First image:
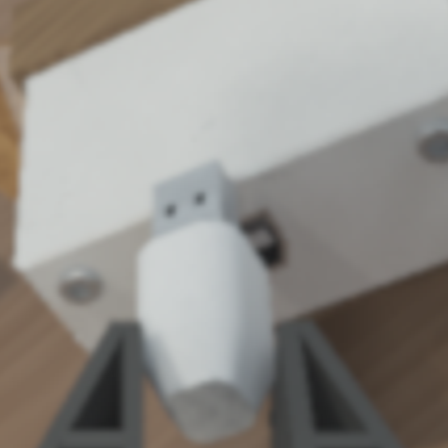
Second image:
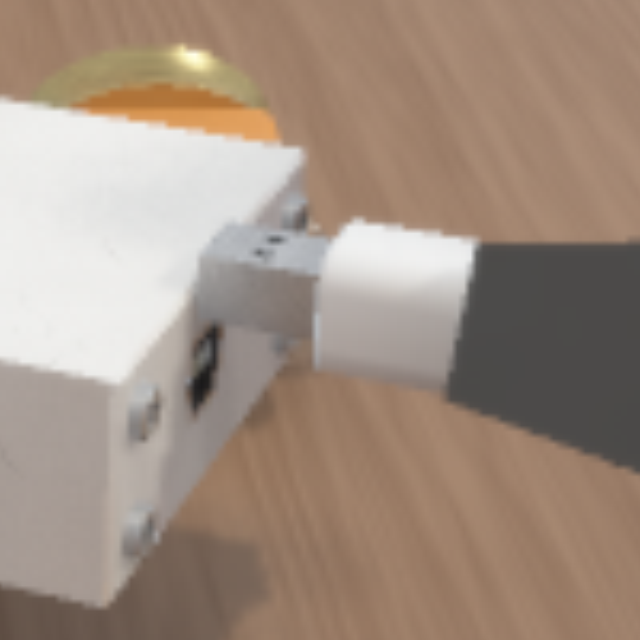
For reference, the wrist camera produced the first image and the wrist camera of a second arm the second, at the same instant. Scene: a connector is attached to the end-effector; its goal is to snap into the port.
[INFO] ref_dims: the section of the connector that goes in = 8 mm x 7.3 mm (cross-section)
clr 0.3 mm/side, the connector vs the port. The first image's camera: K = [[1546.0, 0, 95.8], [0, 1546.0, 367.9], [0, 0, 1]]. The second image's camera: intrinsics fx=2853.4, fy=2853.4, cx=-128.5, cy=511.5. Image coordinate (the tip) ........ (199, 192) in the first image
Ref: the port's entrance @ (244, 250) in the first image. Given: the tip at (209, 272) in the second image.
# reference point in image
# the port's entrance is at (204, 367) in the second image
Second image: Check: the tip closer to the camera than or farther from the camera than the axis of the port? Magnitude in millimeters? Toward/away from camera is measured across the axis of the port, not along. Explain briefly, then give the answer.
The second image: tip at (209, 272), port at (204, 367)
The first image: tip at (199, 192), port at (244, 250)
Let g be the gap along the axis, d the offset away from the second image's camera, and s the offset downward in the second image
s ≈ -8.9 mm
In the second image it looks -1.3 mm out along the axis: 0.96 g + 0.27 d = -1.3
In the first image it looks -4.5 mm across the axis (right is positive): 1.0 d - 0.09 s = -4.5
Solving: g = 0.1 mm, d = -5.3 mm
=> Closer, 5.3 mm
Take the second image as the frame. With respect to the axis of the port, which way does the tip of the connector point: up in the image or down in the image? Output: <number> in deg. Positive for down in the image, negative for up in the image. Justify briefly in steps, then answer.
Tip at (209, 272)
20 mm back along its center line: (417, 310)
If it were straight, that would be at (417, 310)
The difference has a component of 0.3 px up in the image
At about 11.0 px/mm, that's 0.3 / 11.0 = 0.0 mm
Its rear end leans asin(0.0 / 20) = 0° that way
=> 0
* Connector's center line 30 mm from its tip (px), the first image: (208, 396)
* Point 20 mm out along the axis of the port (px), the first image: (254, 379)
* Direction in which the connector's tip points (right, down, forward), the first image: [0.01, -0.74, 0.68]
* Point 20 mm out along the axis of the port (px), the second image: (407, 407)
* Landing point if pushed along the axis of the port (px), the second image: (207, 272)
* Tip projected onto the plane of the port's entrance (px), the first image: (199, 191)
